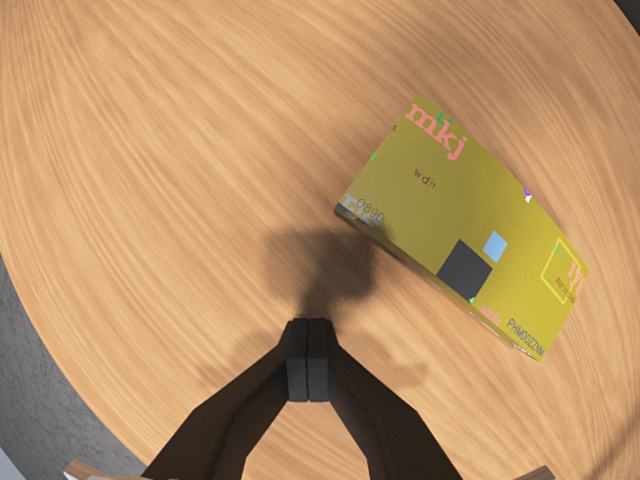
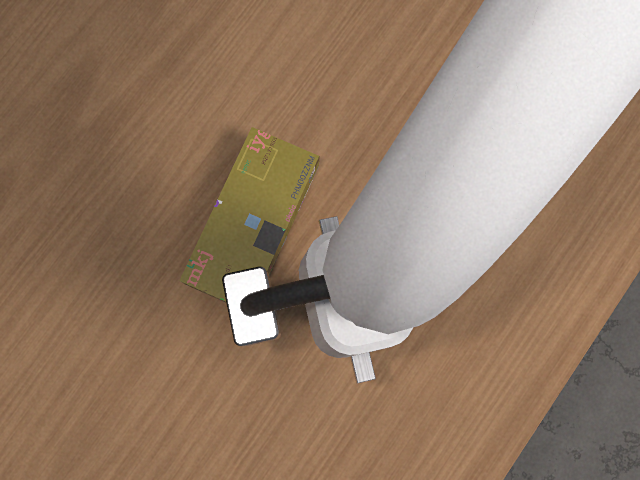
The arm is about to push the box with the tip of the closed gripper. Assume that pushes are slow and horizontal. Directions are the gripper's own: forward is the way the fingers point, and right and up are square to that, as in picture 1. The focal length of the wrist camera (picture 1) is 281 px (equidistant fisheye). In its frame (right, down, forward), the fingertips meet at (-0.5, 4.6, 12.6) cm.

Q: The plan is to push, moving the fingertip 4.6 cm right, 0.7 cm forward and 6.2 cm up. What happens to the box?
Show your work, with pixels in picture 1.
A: The push goes from (309, 337) to (408, 202).
In picture 1, it goes mostly up.
The center of mass is at (482, 242). Projected to the push's height, it's at (475, 241).
The push's line passes left of the center of mass.
Pushing up, left of the center of mass, turns it clockwise.
Answer: It slides, and turns clockwise by about 25° (seen from above).
